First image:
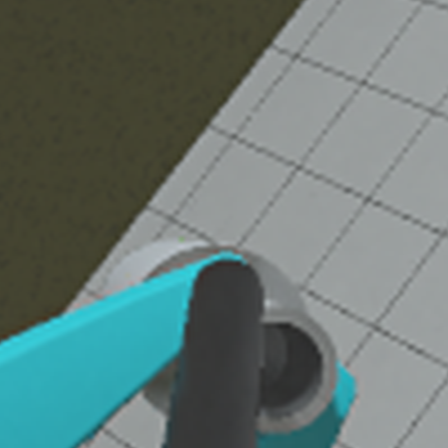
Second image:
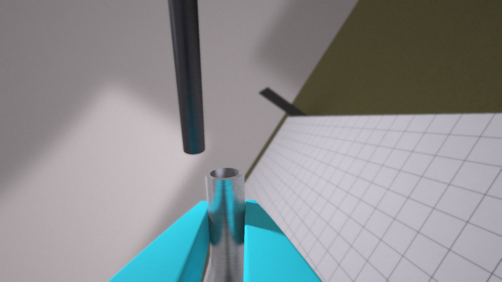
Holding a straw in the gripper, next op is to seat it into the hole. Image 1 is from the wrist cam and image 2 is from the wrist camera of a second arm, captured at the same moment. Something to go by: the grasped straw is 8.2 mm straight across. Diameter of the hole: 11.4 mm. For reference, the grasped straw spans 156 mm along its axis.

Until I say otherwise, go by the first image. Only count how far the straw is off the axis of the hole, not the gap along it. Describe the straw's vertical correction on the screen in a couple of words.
Move it down
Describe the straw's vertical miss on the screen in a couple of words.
Too far up
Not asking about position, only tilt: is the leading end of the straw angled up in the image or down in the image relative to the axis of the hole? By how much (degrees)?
Up, 13°
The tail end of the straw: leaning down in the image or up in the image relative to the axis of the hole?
Down
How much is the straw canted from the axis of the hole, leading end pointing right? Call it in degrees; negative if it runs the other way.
8
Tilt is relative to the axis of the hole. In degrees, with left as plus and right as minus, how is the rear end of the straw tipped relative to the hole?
+8°
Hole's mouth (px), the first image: (275, 370)
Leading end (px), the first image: (227, 293)
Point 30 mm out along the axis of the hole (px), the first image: (316, 392)
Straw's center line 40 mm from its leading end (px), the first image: (214, 408)
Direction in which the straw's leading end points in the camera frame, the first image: [-0.04, -0.29, 0.96]
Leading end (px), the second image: (194, 149)
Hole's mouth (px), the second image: (224, 172)
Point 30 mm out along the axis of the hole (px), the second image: (220, 93)
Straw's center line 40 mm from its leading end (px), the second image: (185, 32)
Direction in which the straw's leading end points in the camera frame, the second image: [-0.05, 0.90, 0.44]
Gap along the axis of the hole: 9.3 mm
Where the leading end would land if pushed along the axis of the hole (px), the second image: (196, 172)
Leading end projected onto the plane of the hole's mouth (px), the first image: (218, 290)
